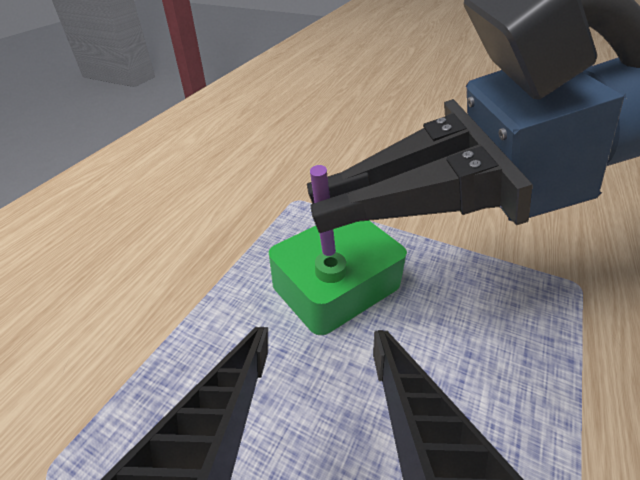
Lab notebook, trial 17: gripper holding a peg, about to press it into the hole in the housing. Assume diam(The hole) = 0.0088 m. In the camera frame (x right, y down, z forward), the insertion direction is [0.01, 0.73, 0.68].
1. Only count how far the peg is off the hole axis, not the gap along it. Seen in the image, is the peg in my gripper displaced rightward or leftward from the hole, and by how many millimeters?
Leftward, 1.1 mm
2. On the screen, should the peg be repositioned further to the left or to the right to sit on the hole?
It should be repositioned further to the right.
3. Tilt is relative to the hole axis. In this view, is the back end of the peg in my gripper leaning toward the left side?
Yes
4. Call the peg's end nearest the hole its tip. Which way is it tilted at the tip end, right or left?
right
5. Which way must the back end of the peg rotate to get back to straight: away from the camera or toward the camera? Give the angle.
Away from the camera, 7°
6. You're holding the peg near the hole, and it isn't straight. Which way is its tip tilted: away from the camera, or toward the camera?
away
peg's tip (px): (329, 250)
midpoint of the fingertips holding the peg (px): (312, 207)
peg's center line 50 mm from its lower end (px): (320, 187)
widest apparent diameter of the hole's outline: 14 px
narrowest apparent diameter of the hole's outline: 10 px
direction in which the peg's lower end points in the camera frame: [0.11, 0.64, 0.76]
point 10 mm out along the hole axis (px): (330, 250)
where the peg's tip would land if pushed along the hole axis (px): (328, 260)
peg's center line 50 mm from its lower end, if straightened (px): (330, 179)
